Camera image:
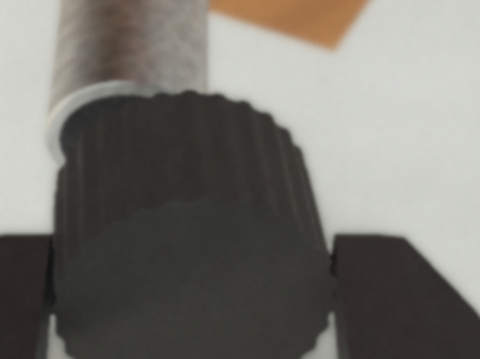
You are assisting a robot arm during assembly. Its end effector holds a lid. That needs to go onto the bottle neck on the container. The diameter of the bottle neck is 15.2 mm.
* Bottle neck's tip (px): (127, 142)
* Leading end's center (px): (182, 193)
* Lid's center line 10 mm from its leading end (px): (192, 279)
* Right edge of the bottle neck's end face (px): (210, 144)
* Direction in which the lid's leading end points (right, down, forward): [-0.08, -0.51, 0.86]
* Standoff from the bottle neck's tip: 8.3 mm
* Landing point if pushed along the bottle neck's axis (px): (182, 121)
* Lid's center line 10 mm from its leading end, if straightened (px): (181, 292)
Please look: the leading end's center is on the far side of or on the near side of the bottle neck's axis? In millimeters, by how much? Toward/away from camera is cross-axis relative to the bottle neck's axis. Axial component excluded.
2.9 mm to the near side
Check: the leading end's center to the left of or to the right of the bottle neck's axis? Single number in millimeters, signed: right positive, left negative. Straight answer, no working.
5.0
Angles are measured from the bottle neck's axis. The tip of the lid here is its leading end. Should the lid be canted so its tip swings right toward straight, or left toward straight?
Right
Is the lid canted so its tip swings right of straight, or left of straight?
Left
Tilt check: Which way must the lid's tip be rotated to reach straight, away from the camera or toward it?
The tip must be rotated 9° toward the camera.
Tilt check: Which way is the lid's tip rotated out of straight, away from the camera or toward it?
The tip is rotated 9° away from the camera.
